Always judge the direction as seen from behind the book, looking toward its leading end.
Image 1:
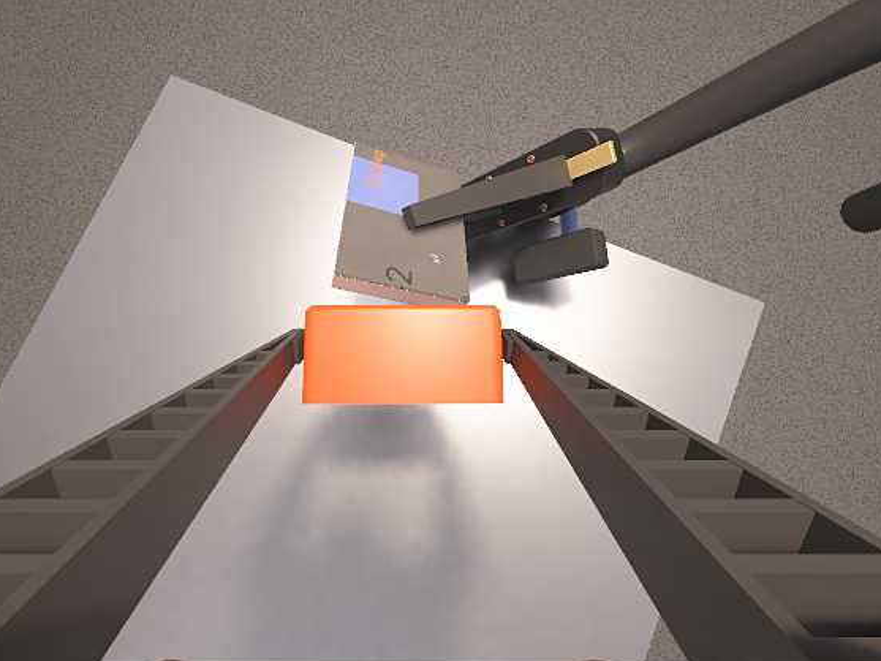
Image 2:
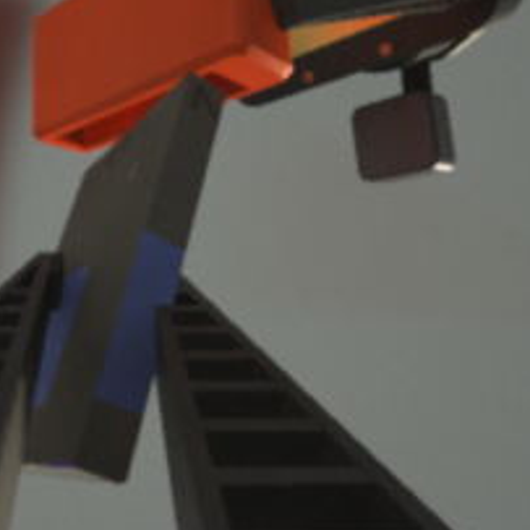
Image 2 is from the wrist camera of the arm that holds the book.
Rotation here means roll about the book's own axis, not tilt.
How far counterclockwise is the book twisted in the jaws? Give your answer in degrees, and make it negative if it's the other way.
-27
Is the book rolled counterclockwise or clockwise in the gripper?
Clockwise
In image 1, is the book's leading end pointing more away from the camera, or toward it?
Toward
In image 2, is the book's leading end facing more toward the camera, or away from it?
Away
